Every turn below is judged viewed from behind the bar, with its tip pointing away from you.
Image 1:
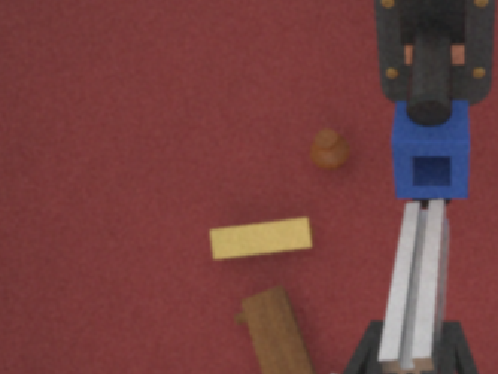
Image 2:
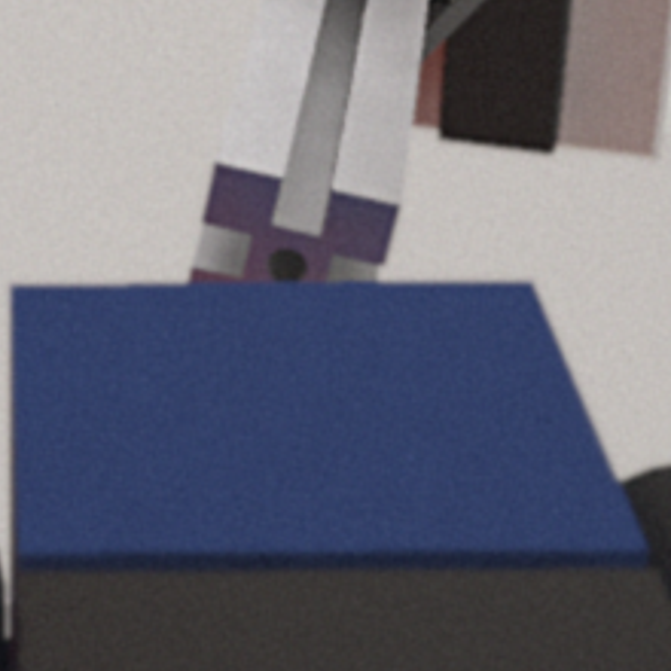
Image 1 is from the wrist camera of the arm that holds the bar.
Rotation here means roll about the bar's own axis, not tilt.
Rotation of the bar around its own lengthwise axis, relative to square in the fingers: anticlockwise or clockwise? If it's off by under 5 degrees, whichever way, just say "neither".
anticlockwise

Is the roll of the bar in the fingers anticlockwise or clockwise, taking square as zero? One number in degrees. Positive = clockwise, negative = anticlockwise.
-9

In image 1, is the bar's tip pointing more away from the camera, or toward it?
away

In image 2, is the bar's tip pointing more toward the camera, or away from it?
toward
